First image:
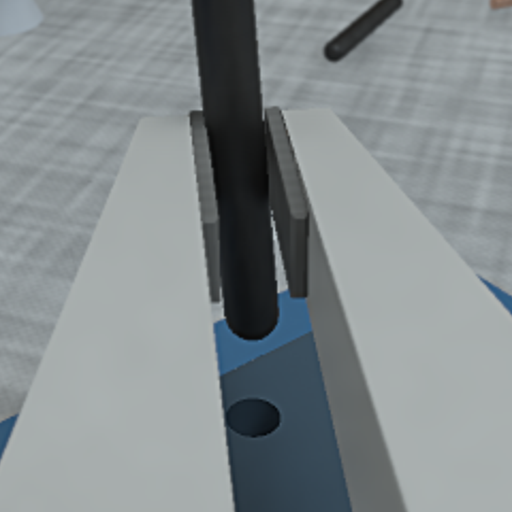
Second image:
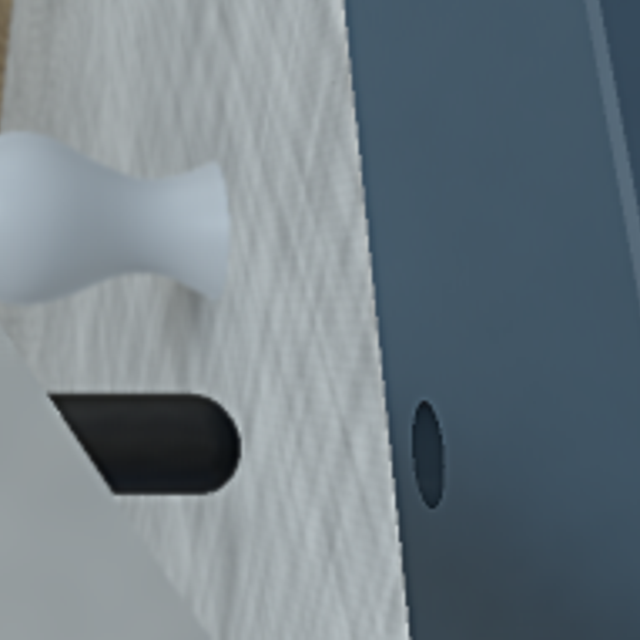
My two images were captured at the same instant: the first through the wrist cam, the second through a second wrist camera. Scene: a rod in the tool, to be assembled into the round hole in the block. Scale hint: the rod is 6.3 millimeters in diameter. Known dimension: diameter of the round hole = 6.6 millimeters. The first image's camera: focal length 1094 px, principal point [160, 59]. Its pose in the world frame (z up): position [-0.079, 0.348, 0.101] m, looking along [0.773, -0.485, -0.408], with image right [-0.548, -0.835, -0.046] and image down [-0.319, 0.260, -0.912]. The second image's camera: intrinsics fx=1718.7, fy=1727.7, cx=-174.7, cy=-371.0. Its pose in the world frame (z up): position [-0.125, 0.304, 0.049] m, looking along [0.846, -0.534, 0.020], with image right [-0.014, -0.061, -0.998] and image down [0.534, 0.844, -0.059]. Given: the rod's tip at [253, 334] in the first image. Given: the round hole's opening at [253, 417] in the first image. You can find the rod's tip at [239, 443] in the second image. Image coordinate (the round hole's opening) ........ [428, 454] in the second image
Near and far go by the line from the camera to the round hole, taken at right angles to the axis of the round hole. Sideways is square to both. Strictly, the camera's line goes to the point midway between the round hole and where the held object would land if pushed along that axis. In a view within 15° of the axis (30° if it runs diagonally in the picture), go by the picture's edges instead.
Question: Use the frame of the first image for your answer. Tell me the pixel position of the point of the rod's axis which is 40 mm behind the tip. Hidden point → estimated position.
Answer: [224, 15]
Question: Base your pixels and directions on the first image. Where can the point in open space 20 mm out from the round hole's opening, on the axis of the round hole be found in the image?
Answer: [251, 280]
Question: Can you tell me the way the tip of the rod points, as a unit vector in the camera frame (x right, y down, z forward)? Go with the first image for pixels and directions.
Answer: [0.11, 0.90, 0.41]
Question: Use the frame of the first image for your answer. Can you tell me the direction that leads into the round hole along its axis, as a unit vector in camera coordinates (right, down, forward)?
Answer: [0.05, 0.91, 0.41]
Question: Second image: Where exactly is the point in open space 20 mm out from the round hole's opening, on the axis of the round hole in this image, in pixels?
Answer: [133, 434]
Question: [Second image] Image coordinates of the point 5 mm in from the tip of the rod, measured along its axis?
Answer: [165, 443]
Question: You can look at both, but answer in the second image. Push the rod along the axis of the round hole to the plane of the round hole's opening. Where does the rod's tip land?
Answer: [431, 457]
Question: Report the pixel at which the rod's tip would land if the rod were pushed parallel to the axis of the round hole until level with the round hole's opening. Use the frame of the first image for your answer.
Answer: [254, 421]
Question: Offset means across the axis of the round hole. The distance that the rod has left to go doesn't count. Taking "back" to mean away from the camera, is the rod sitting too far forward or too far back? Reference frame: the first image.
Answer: too far forward
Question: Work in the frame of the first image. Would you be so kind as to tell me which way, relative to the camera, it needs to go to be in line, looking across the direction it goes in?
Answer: Away from the camera
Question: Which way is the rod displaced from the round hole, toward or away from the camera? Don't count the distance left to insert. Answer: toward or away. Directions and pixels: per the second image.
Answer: toward
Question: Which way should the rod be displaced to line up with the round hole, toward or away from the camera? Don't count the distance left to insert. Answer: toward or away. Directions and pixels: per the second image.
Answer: away
